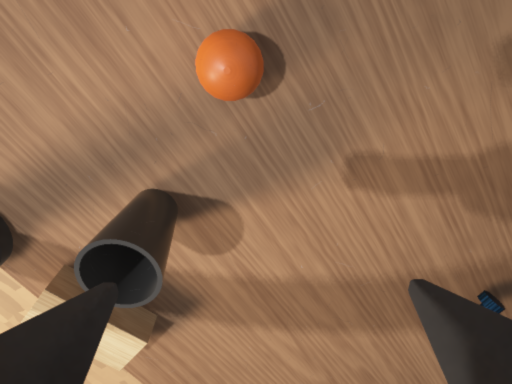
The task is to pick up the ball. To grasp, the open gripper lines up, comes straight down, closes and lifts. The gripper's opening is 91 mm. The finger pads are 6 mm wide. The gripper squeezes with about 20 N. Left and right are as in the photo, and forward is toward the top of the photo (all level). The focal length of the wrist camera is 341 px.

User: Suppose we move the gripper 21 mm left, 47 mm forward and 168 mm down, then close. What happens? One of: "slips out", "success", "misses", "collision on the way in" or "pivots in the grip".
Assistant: success
